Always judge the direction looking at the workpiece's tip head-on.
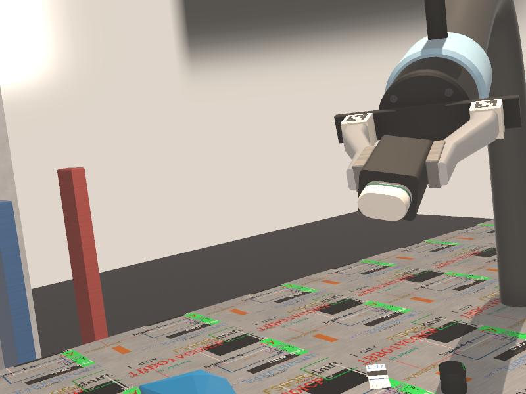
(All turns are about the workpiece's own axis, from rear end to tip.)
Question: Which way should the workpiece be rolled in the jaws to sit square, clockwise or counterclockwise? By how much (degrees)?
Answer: 12.1 deg counterclockwise
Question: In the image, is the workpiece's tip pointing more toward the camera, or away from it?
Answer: Toward
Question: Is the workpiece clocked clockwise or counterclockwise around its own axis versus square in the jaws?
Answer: Clockwise
